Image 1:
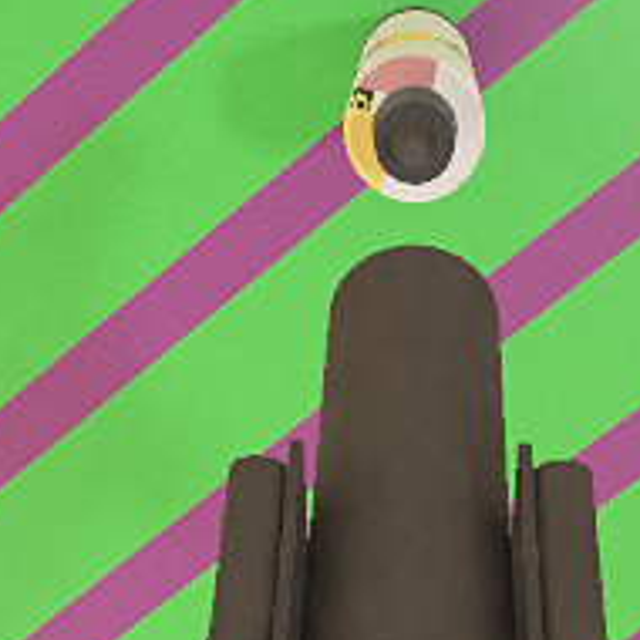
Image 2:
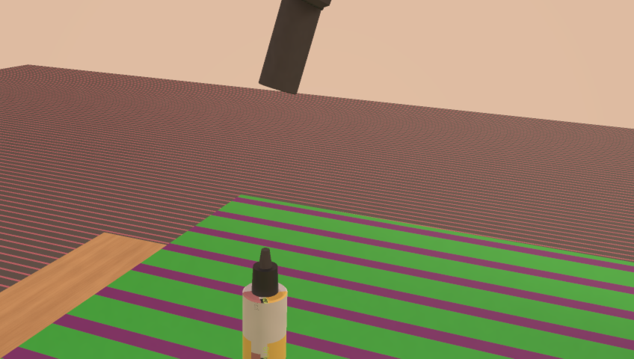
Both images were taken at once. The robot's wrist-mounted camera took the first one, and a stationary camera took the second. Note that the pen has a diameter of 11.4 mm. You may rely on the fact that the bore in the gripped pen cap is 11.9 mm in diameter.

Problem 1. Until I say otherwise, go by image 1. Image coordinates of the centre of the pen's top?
(414, 153)
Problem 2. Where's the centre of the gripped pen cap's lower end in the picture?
(413, 320)
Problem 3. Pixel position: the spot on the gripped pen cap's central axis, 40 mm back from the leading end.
(408, 611)
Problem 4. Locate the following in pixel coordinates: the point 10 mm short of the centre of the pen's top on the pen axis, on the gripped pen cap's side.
(414, 166)
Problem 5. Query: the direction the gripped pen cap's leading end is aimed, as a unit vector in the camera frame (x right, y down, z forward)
[0.01, -0.68, 0.74]
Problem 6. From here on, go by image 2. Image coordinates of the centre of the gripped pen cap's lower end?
(277, 89)
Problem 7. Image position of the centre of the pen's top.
(265, 249)
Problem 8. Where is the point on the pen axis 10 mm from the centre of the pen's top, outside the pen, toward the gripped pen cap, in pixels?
(265, 227)
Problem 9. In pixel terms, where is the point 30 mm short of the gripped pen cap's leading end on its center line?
(299, 10)
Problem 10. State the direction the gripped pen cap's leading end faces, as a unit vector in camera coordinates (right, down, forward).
[-0.29, 0.94, 0.17]
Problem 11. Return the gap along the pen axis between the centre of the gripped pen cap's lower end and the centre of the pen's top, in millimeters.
66.2 mm
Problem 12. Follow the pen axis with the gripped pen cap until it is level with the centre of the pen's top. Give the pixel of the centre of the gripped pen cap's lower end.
(274, 247)
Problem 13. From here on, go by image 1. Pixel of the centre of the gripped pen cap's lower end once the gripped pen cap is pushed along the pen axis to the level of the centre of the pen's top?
(415, 189)
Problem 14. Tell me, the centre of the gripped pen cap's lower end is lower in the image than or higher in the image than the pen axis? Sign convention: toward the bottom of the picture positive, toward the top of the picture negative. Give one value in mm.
+4.3
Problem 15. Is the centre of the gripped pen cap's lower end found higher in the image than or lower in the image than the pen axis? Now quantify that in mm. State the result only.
lower, 4.3 mm
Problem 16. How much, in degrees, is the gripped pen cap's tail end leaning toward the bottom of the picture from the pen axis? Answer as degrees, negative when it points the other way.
+17
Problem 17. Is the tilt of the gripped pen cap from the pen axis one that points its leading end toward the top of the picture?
yes
